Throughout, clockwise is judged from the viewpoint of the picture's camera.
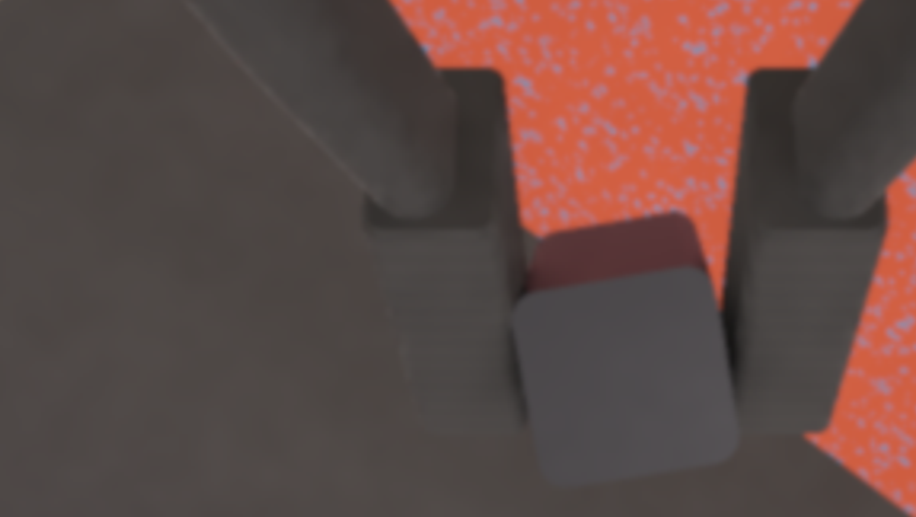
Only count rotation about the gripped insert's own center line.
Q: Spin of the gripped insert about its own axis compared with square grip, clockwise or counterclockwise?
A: Counterclockwise
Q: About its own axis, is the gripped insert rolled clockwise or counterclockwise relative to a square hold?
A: Counterclockwise
